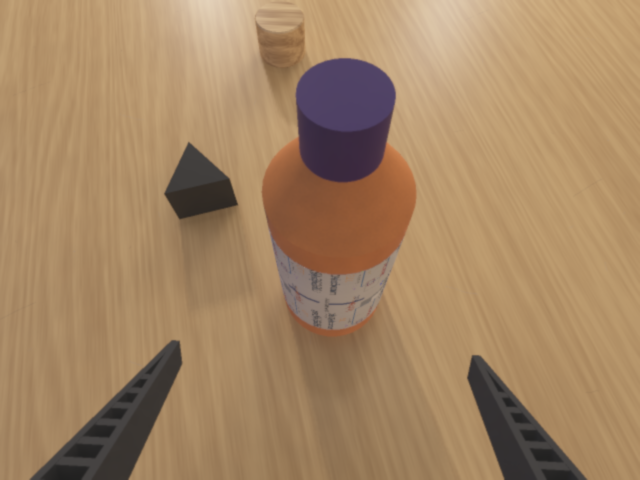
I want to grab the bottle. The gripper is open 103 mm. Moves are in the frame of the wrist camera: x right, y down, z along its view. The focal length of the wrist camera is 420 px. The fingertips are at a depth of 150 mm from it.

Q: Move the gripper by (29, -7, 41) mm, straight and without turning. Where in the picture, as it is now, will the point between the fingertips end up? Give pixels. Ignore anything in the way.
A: (386, 317)

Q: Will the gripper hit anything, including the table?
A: No.

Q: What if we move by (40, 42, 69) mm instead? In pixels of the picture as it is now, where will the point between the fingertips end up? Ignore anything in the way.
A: (399, 401)

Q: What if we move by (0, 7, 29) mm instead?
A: (323, 356)
